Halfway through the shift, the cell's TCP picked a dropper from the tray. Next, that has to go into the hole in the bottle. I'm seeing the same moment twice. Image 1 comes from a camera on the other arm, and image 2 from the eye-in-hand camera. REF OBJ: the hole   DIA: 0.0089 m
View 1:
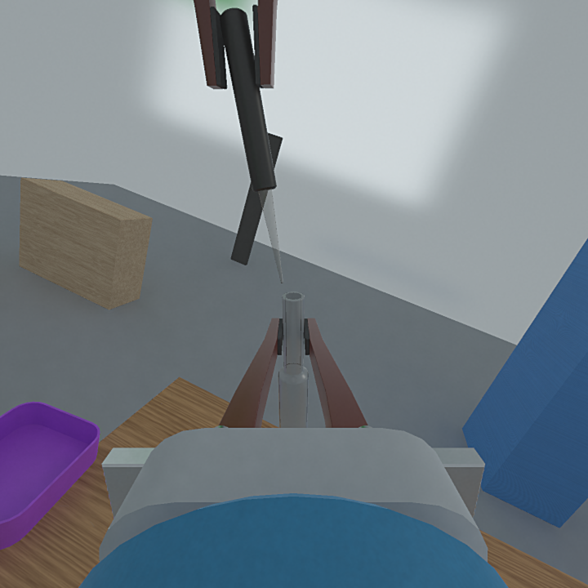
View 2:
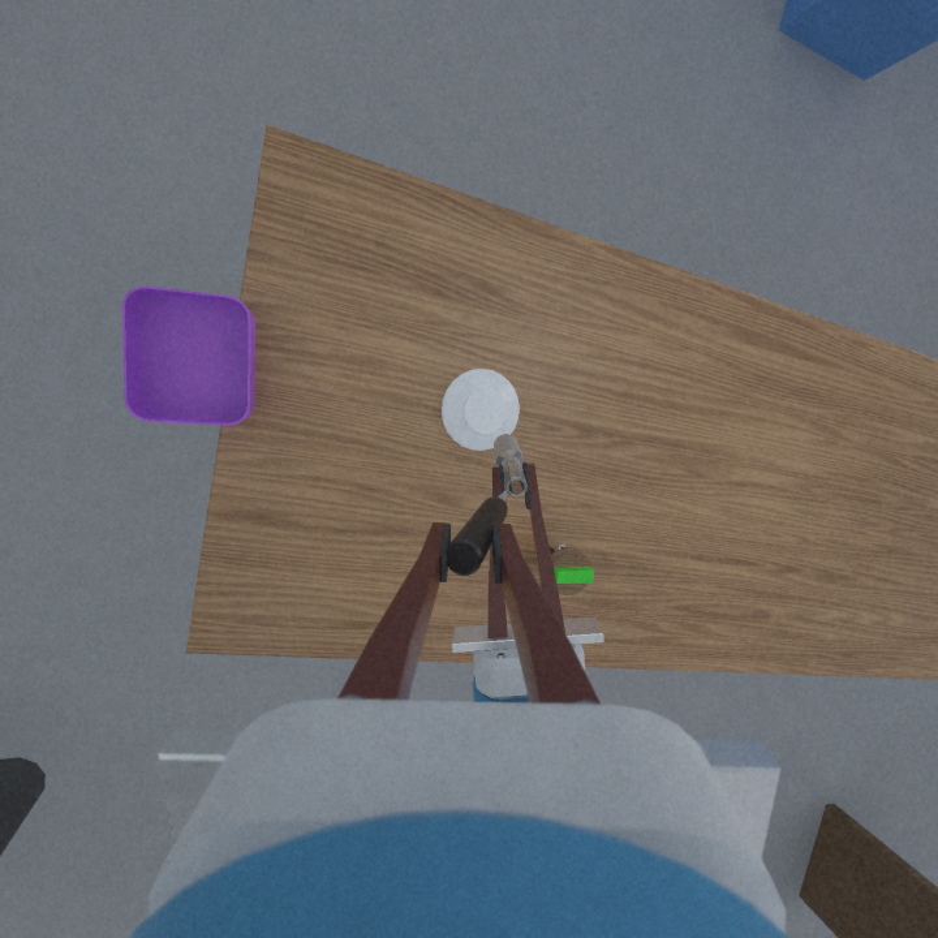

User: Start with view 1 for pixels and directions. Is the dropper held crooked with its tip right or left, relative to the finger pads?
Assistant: Right
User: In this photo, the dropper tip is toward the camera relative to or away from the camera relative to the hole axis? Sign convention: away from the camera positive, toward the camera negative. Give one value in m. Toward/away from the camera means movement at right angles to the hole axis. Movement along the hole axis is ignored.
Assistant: 0.0008
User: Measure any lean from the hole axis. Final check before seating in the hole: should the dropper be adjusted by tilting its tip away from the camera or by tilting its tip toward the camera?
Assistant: It should be adjusted by tilting its tip 9° away from the camera.
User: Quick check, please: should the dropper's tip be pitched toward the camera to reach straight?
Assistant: No
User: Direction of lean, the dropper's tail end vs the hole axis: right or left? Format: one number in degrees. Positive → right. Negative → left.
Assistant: -9
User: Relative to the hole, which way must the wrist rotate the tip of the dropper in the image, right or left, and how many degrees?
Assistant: Left, 9 degrees
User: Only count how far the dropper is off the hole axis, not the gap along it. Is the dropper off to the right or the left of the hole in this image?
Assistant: The left
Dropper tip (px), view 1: [282, 282]
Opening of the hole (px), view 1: [293, 295]
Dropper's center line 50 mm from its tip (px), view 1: [264, 186]
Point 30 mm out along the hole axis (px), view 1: [293, 242]
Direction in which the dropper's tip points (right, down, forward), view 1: [0.17, 0.95, 0.27]
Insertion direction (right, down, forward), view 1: [0.00, 0.91, 0.41]
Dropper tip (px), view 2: [506, 490]
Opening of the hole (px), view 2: [516, 487]
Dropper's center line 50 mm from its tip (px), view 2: [494, 510]
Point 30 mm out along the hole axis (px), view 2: [521, 504]
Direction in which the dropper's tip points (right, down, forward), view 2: [0.19, -0.12, 0.97]
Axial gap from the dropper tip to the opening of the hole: 0.0075 m
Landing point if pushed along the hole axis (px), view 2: [506, 486]
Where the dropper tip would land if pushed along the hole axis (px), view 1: [282, 295]
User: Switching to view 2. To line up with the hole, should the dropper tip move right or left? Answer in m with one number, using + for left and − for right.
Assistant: -0.0059
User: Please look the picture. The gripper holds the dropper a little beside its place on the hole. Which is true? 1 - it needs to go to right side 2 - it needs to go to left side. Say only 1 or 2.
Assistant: 1
